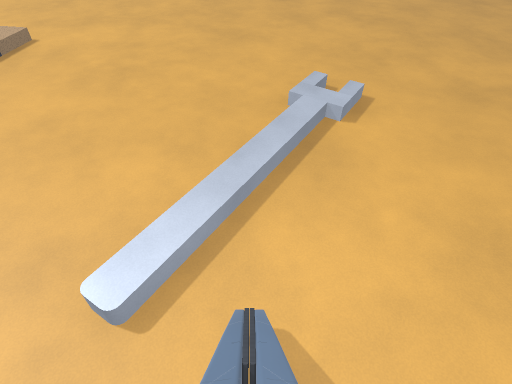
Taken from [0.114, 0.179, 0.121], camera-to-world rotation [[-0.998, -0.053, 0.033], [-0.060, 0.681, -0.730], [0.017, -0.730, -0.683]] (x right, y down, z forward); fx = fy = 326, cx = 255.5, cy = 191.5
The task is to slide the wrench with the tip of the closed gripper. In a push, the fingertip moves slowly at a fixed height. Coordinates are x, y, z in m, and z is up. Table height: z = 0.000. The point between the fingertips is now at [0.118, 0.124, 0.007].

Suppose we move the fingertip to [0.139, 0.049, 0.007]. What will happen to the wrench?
It slides, and turns clockwise by about 10° (seen from above).

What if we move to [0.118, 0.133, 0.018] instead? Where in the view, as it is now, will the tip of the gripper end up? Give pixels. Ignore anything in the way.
[247, 328]

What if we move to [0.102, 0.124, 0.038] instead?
[302, 273]
